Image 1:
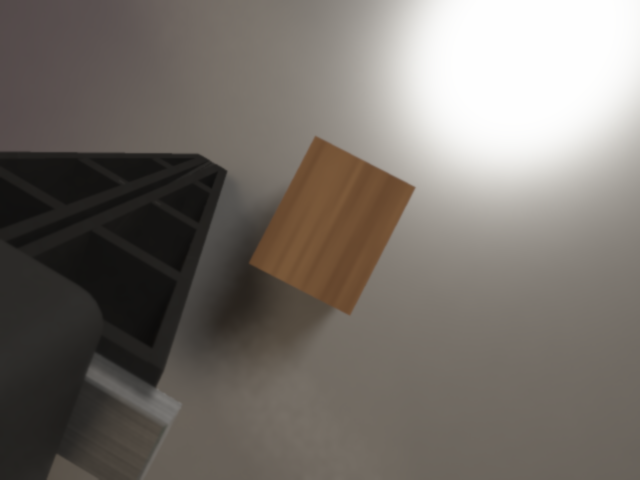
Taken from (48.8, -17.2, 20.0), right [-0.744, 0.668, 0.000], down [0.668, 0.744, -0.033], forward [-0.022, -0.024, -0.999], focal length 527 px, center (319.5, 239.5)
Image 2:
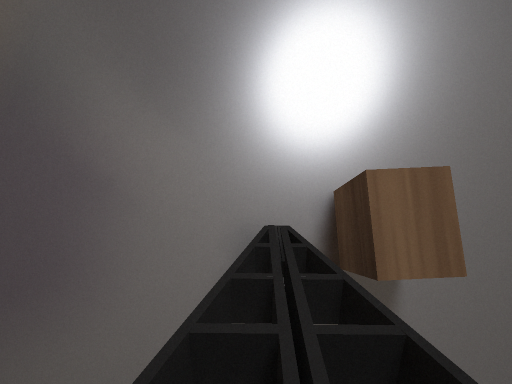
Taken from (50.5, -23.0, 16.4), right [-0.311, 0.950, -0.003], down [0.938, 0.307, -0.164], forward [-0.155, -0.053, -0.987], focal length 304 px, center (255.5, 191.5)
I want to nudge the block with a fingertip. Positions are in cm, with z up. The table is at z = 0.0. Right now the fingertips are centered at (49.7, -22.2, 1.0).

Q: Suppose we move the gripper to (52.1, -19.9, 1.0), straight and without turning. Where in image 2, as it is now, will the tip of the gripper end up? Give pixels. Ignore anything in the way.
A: (306, 295)

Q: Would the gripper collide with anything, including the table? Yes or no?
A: No
